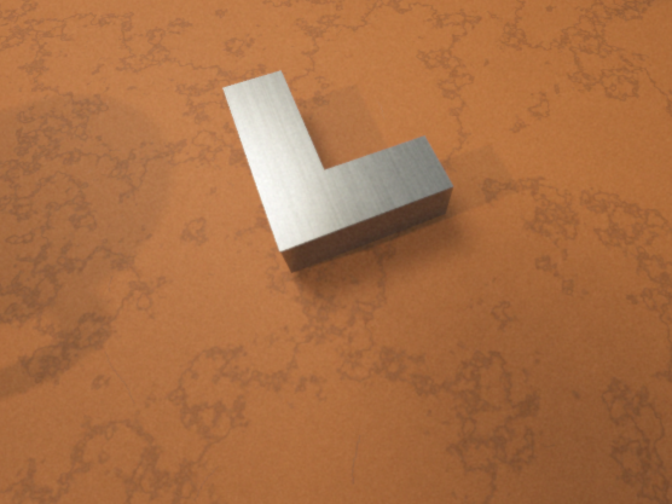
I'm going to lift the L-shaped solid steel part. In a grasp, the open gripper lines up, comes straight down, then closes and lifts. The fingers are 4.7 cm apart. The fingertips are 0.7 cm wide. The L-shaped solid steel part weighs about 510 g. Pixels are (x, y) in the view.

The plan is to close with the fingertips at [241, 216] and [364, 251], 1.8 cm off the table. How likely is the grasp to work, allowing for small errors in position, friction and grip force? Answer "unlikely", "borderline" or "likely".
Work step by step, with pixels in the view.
Way in: clear.
The fingers overlap it by 0.5 cm from their tips.
They meet a corner or a slope.
That's too steep for friction to hold.
Answer: unlikely
